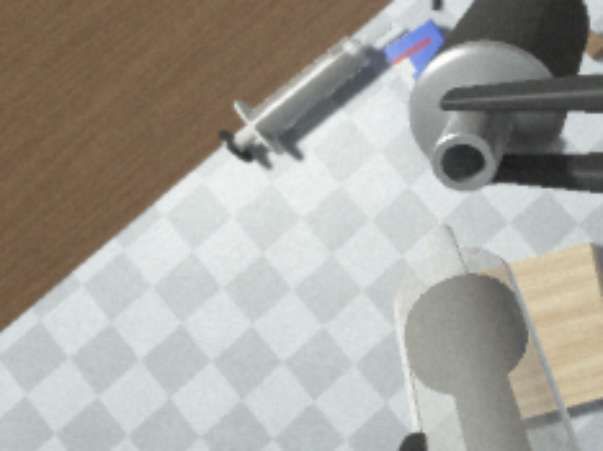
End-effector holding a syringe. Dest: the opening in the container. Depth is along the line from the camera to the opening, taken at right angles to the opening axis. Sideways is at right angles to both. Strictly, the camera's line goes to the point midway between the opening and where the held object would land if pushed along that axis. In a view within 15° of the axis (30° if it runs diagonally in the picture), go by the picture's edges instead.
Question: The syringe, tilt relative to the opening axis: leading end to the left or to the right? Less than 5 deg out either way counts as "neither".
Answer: Left

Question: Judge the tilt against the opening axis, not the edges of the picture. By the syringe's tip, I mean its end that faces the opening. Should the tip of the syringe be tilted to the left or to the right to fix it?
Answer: The tip should be tilted to the right.

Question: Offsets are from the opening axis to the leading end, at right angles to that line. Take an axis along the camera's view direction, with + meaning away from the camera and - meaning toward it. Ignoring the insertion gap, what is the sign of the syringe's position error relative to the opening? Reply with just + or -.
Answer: +

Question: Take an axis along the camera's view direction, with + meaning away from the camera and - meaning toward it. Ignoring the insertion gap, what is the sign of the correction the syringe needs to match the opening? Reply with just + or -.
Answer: -
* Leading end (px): [439, 235]
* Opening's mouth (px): [463, 163]
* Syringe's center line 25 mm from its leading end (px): [460, 312]
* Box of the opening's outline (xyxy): [441, 143, 485, 183]
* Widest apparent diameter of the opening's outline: 45 px
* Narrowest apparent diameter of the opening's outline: 39 px
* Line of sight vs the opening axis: 27 deg
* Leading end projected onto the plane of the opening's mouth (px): [459, 192]
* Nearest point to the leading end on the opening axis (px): [443, 205]
